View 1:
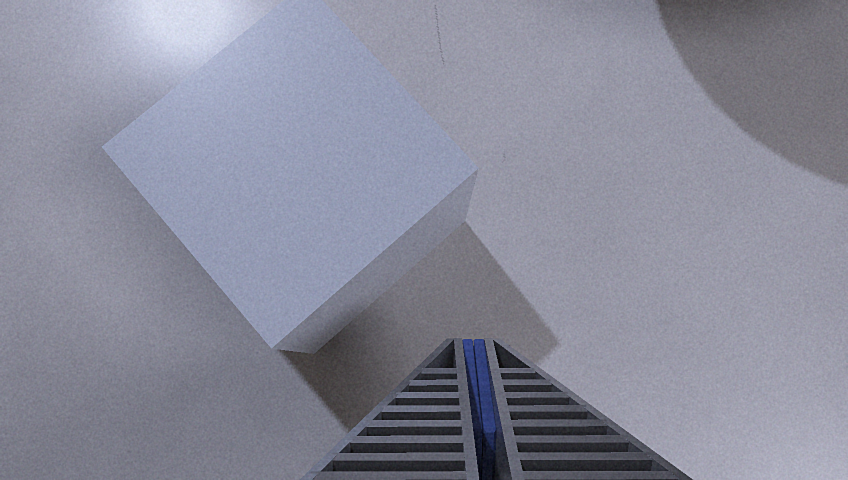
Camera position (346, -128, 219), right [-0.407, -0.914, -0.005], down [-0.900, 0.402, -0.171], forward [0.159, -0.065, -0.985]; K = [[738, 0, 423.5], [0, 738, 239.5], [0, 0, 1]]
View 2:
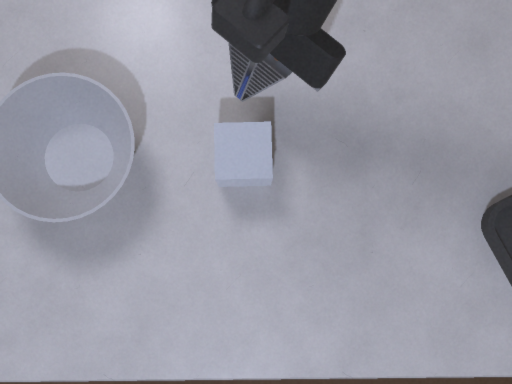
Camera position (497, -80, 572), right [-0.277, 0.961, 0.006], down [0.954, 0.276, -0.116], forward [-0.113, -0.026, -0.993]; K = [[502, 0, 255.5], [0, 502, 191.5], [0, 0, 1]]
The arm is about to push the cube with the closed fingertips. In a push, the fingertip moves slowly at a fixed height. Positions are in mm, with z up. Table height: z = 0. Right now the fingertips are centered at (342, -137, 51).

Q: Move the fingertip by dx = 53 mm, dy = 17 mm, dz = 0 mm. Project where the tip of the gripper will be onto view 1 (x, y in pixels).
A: (311, 185)

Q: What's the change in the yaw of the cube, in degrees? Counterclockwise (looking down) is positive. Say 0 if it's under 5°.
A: 0

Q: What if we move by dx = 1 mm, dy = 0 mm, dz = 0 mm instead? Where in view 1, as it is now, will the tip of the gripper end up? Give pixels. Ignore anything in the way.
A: (471, 363)

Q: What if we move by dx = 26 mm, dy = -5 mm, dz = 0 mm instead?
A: (446, 253)
